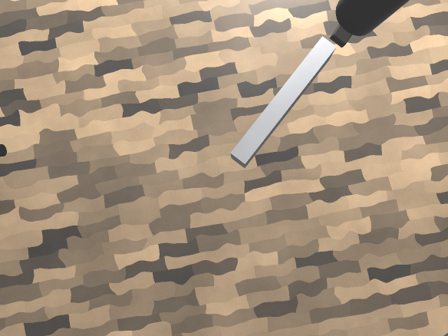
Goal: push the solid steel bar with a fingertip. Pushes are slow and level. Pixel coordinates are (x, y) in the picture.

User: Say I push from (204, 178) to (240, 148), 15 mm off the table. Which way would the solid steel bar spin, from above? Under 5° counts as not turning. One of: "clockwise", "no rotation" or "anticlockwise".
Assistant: no rotation
